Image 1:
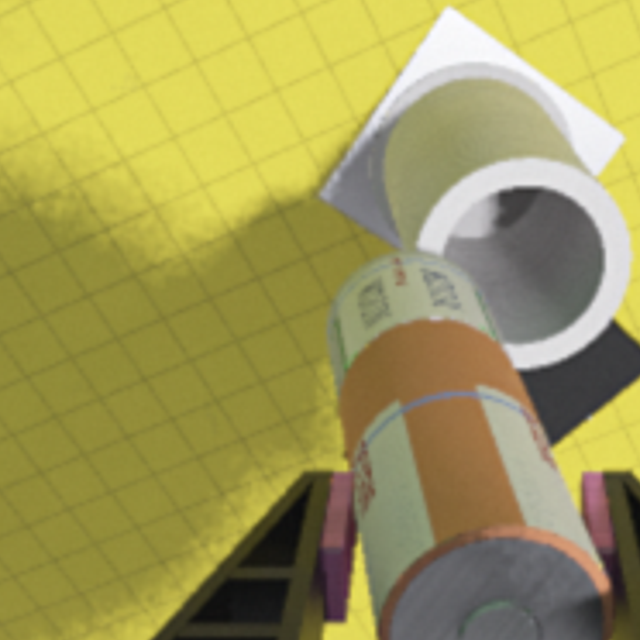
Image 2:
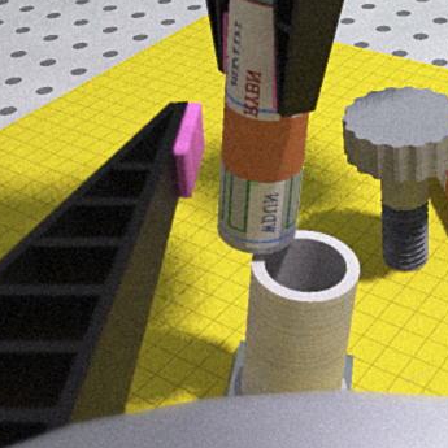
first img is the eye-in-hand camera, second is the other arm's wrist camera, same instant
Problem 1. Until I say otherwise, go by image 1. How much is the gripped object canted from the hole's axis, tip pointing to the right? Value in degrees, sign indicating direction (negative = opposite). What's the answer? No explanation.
0
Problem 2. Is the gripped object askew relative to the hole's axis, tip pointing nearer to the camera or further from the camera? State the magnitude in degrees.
0°
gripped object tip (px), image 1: [408, 328]
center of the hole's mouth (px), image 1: [523, 267]
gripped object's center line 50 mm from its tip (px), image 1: [464, 519]
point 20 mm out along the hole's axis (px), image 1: [552, 324]
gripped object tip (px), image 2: [256, 229]
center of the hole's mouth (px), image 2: [305, 264]
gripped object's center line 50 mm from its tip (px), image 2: [270, 64]
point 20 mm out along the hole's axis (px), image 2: [313, 202]
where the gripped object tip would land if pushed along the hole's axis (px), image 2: [256, 237]
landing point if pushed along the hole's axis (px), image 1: [406, 320]
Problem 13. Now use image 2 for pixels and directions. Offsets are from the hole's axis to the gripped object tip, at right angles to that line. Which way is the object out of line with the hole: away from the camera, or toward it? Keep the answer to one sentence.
It is out of line away from the camera.
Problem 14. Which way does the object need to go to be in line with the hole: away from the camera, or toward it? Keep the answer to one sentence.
It needs to go toward the camera.
